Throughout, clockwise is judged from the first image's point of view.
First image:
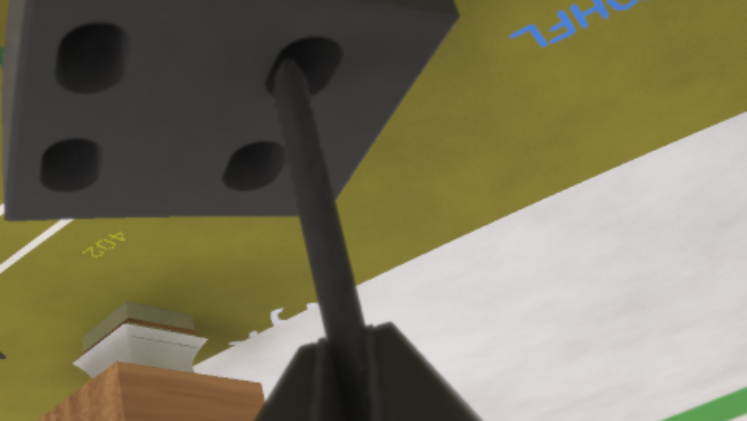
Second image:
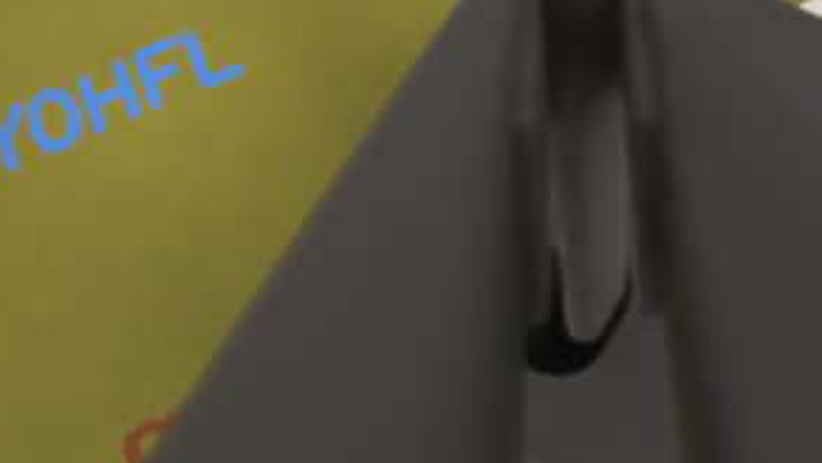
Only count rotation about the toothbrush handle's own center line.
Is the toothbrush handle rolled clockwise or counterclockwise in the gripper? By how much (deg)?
clockwise, 32°
